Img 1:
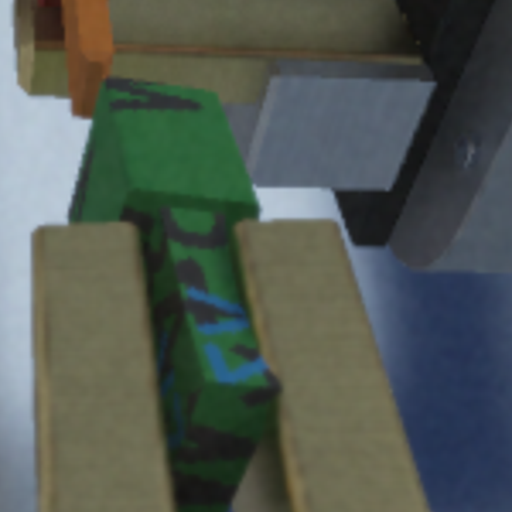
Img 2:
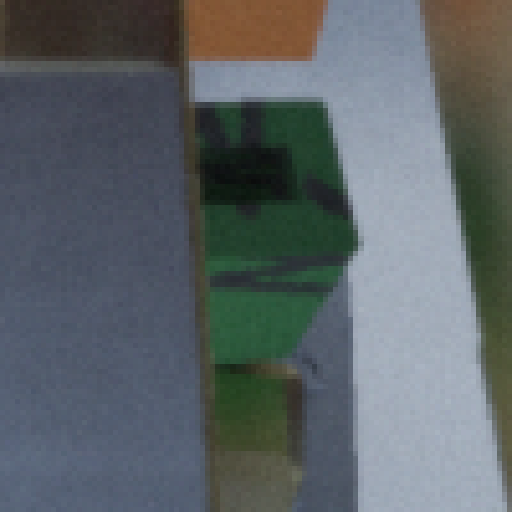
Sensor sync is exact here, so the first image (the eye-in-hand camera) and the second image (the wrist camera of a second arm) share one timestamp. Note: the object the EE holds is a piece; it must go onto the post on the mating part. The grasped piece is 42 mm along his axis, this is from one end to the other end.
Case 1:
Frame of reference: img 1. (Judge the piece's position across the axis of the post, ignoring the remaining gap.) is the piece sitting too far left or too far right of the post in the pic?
too far right
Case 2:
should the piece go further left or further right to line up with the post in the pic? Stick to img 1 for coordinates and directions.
further left
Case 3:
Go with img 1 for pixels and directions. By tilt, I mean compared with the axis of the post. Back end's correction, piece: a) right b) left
b
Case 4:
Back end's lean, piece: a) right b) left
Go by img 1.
a
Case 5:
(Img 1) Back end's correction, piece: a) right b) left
b
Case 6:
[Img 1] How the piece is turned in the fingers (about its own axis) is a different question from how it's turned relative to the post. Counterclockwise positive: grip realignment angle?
+11°
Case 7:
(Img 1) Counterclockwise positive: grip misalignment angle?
-11°
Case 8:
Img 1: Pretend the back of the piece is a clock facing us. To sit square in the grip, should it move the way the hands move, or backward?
It should move backward, 11°.
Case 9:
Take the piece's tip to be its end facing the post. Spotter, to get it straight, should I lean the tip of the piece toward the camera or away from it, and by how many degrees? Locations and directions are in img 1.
Toward the camera, 8°
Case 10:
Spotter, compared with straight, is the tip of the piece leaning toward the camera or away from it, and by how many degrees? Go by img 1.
Away from the camera, 8°
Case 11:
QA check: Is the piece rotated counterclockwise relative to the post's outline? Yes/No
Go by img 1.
No
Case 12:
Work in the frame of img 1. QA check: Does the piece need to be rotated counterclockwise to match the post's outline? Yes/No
Yes
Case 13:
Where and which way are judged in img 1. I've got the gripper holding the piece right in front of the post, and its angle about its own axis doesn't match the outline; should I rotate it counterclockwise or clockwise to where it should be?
Rotate it 6° counterclockwise.
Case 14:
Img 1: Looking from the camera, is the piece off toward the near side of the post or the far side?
Far side
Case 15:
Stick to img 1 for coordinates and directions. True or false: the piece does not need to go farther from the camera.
True
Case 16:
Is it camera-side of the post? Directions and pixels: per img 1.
No.
